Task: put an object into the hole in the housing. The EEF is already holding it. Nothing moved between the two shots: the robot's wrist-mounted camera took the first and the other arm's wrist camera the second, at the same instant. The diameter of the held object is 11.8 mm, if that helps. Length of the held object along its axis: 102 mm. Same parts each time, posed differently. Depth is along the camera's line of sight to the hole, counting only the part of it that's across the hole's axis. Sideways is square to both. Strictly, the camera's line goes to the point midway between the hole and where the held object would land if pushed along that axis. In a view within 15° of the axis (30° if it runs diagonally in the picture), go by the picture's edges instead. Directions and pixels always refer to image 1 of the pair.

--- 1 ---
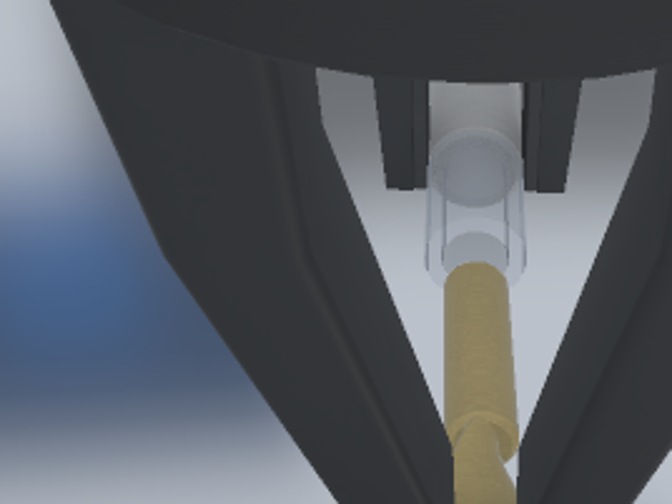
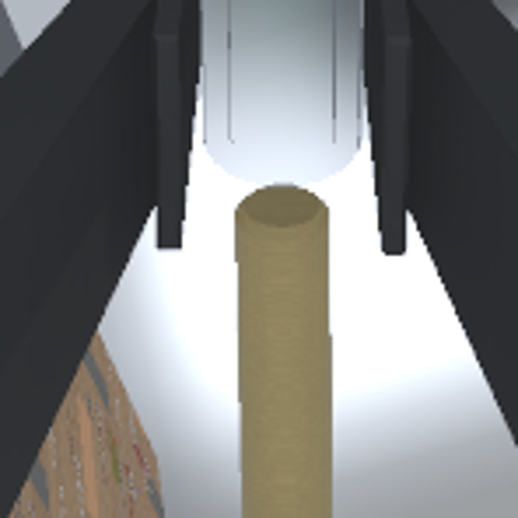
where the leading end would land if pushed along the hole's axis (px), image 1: (475, 252)

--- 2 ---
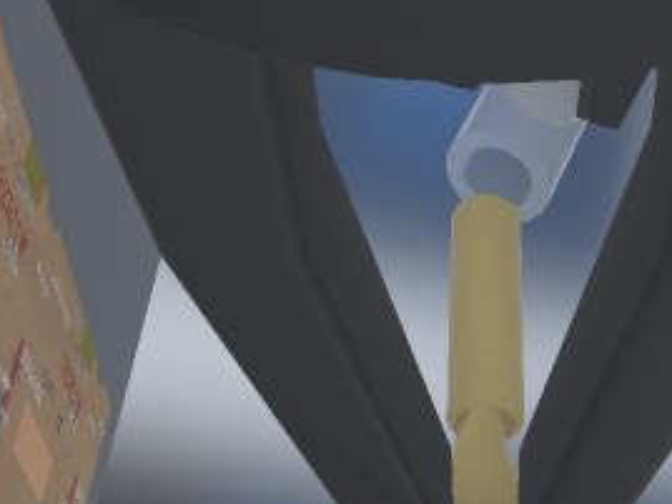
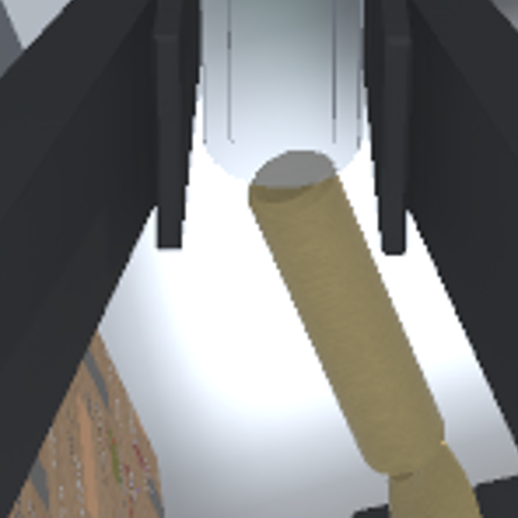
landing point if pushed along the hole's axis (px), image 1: (501, 187)

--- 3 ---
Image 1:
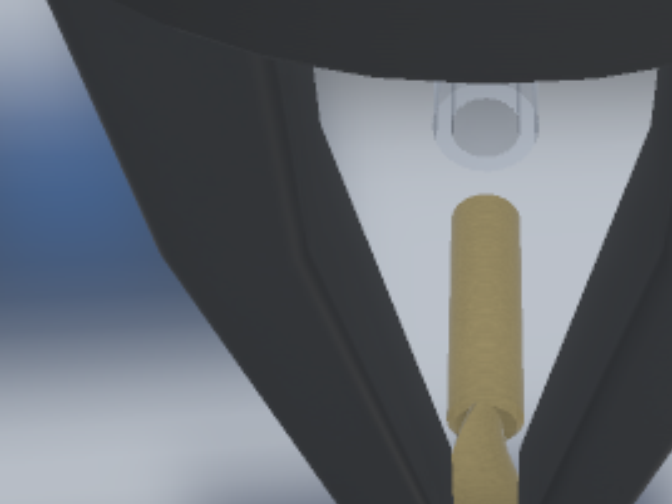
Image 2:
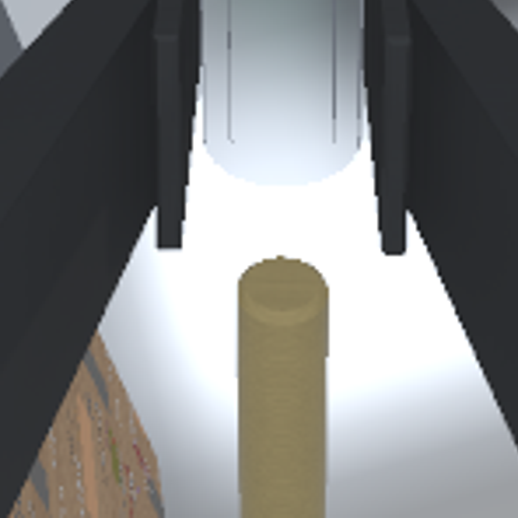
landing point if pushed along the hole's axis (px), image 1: (485, 128)

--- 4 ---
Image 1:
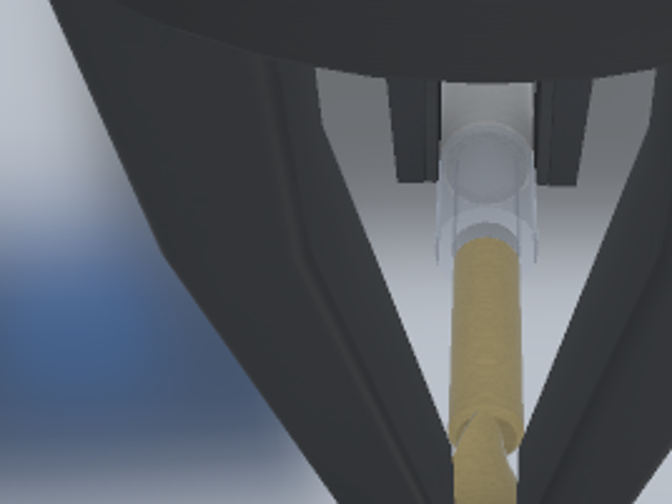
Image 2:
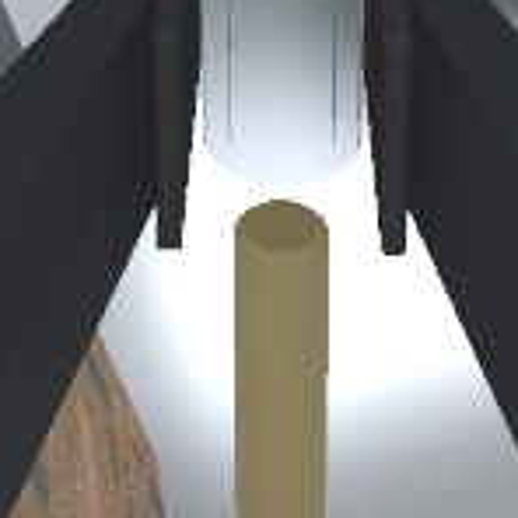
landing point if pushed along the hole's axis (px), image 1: (486, 229)

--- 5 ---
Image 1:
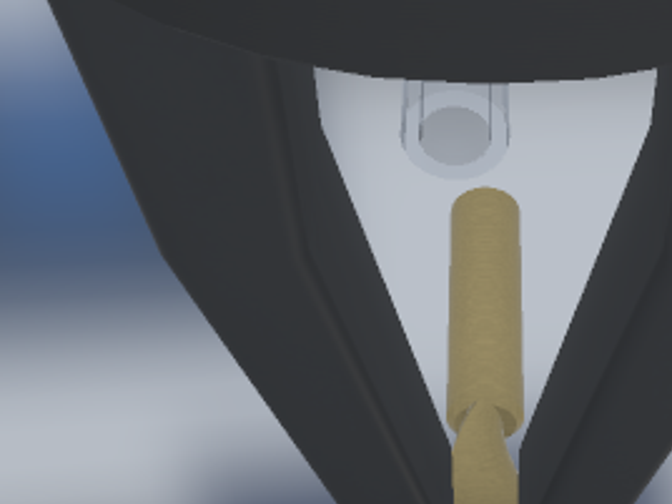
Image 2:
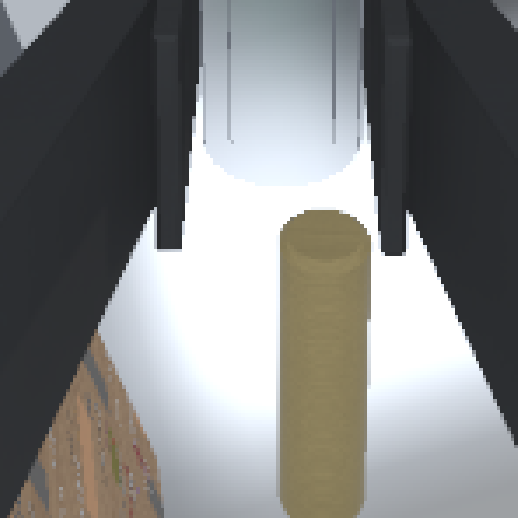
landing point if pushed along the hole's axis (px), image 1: (485, 143)
